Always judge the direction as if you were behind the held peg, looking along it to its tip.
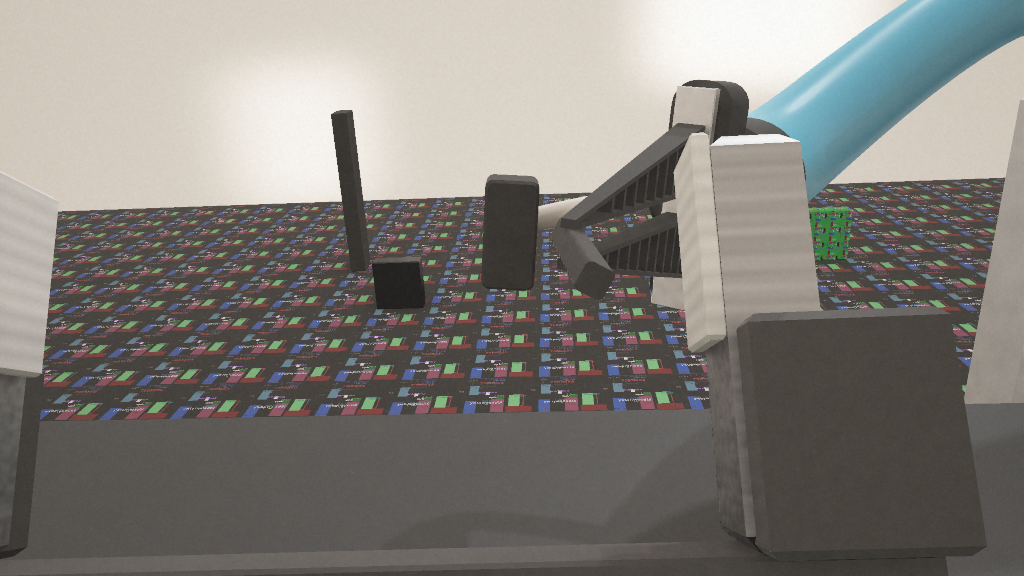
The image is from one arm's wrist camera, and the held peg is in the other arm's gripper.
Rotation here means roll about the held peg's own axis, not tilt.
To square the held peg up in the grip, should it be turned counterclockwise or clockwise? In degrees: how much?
Clockwise, 24.1 degrees
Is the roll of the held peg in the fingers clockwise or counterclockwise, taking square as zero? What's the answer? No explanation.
Counterclockwise
